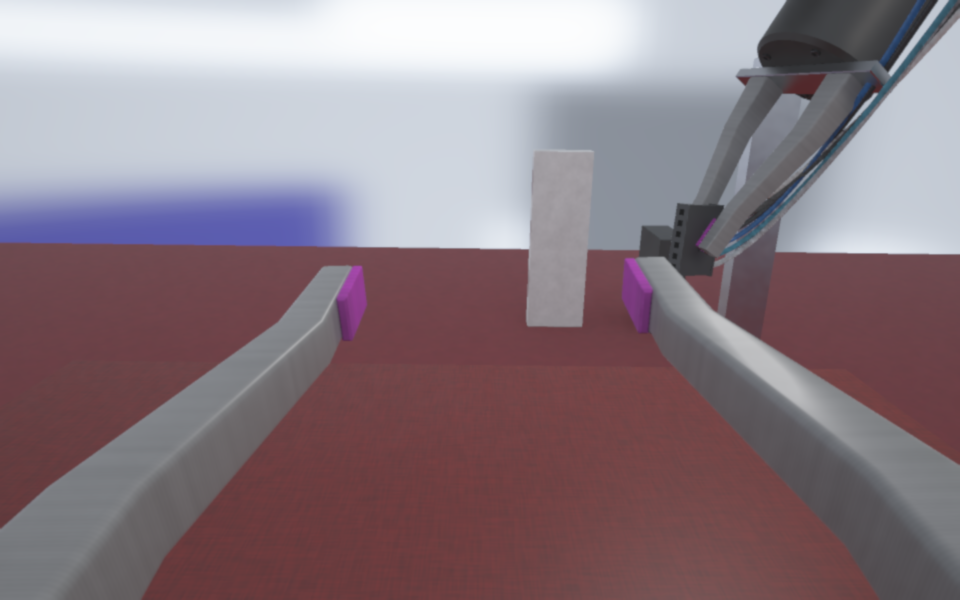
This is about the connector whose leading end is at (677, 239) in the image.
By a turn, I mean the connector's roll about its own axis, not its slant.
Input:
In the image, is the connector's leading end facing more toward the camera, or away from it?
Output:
toward
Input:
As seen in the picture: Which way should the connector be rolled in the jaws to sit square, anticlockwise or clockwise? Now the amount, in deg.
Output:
clockwise, 4 degrees
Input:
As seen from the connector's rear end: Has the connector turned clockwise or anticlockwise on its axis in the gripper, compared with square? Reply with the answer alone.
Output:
clockwise
